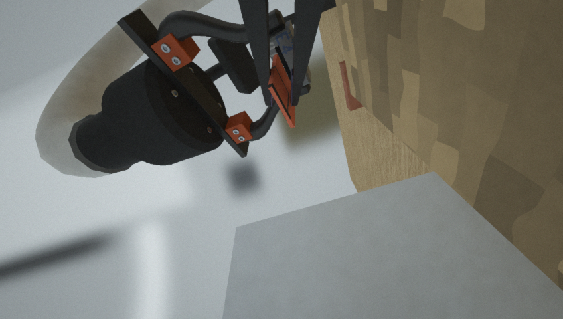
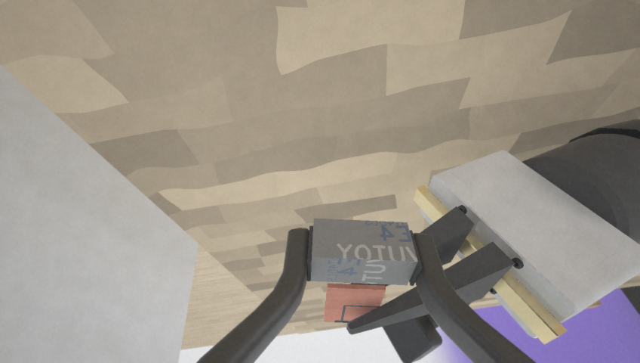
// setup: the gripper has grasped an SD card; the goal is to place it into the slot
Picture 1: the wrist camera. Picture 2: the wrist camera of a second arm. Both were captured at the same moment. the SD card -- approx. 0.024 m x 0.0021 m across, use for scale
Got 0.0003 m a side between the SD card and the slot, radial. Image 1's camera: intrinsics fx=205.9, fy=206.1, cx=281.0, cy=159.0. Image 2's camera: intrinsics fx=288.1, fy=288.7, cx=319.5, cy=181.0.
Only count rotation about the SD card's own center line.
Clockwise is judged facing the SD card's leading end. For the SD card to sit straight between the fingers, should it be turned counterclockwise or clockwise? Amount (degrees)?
26° counterclockwise
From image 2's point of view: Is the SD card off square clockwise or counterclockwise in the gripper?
clockwise
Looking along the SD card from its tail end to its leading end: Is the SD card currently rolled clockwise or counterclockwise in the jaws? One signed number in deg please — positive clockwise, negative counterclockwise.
-26
